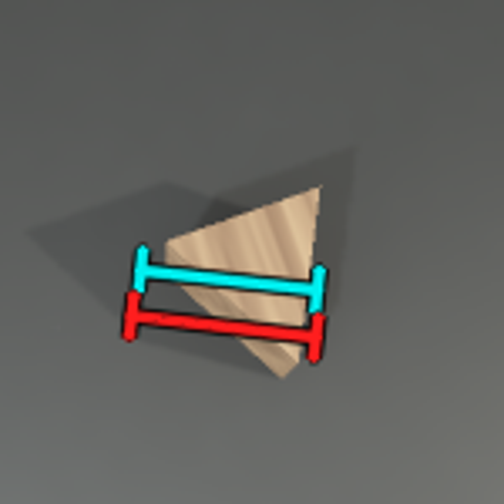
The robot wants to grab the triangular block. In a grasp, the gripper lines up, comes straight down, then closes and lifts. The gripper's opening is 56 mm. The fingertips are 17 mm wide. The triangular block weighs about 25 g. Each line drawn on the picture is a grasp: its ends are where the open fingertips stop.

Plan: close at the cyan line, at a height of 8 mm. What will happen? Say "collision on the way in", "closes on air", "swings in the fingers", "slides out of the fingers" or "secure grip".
secure grip
